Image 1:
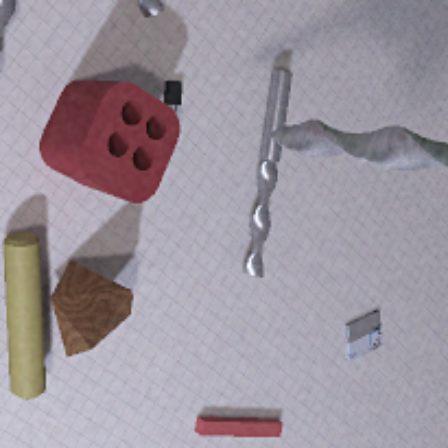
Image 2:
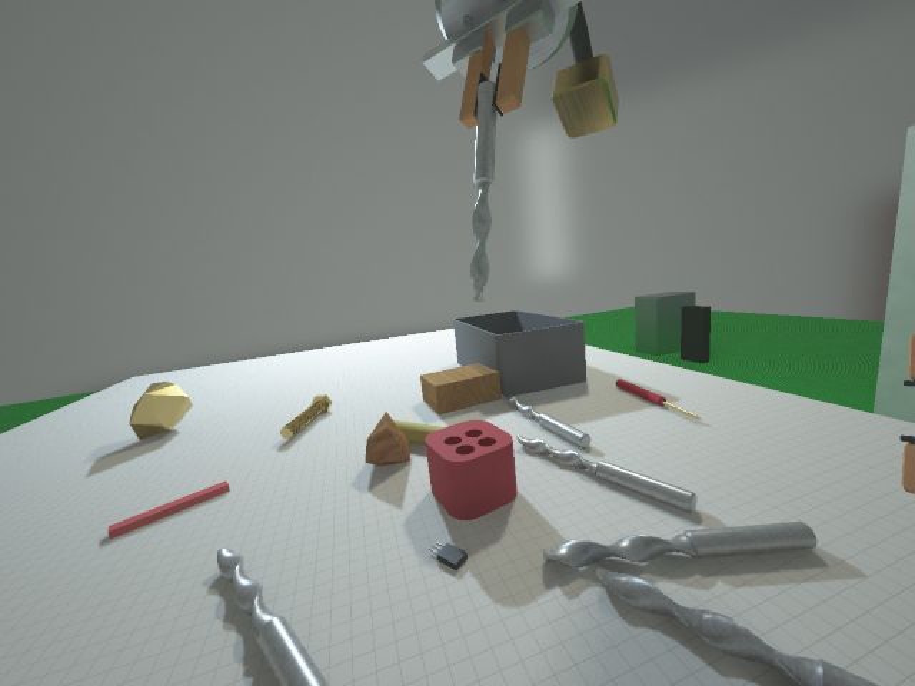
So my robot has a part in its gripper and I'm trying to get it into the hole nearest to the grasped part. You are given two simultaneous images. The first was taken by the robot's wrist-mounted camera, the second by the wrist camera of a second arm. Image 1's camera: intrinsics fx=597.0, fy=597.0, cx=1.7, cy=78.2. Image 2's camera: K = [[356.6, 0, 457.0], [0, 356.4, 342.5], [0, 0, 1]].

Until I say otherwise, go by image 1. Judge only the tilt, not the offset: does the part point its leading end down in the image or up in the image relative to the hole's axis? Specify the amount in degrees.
Down, 0.5 deg
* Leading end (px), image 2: (478, 300)
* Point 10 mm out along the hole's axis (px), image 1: (146, 114)
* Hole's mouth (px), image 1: (132, 112)
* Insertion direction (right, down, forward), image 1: [-0.42, -0.03, 0.91]
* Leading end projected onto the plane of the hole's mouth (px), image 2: (491, 438)
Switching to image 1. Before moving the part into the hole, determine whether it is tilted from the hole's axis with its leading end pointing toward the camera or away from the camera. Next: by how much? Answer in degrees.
Away, 12.0 deg
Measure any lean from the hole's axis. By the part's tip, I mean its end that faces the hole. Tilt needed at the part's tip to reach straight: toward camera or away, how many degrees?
Toward, 12.0°
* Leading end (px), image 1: (286, 133)
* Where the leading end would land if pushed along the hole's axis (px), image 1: (123, 111)
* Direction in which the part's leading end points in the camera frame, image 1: [-0.22, 0.01, 0.98]
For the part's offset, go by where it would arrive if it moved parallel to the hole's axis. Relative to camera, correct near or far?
Far
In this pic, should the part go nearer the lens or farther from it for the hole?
Farther
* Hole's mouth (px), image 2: (486, 441)
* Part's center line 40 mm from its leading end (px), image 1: (400, 147)
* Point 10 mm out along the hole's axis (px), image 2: (485, 426)
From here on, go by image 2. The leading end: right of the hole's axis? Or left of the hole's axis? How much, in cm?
Right, 0.29 cm
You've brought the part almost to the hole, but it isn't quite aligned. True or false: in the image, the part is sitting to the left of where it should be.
False
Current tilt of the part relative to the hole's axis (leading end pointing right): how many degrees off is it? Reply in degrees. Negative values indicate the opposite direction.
-8.0
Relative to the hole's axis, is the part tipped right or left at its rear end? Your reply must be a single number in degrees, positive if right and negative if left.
8.0
